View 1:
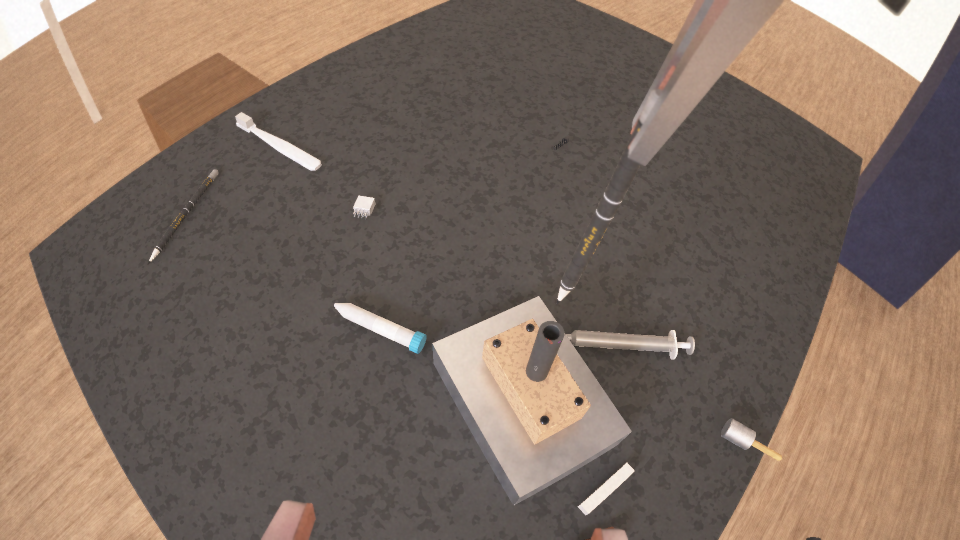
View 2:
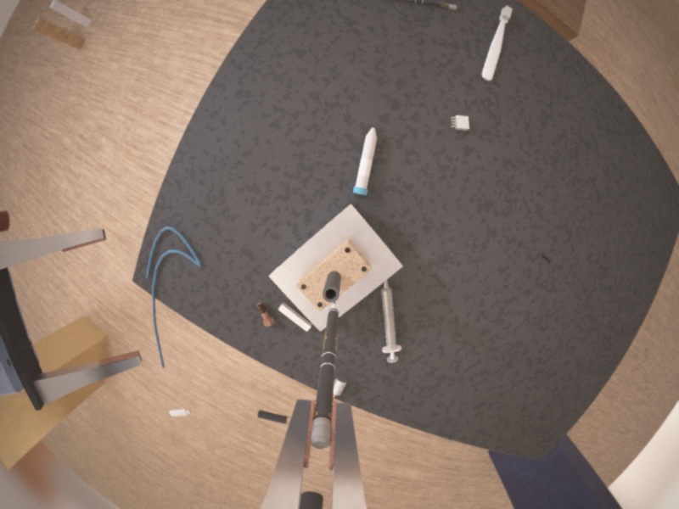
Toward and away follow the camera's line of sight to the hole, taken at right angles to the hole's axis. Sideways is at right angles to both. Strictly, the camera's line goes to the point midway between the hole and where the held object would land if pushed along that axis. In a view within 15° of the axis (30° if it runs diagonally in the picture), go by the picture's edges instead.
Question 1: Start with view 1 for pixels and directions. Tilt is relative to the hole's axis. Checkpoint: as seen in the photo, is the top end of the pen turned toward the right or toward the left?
right

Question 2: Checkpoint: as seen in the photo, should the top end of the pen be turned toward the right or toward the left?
left

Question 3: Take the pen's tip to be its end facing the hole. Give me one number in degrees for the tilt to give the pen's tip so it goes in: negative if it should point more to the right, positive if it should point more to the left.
-5°

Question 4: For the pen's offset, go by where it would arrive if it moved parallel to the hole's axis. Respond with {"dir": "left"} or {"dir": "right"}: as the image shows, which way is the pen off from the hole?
{"dir": "left"}

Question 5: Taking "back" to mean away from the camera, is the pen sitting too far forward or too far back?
too far back
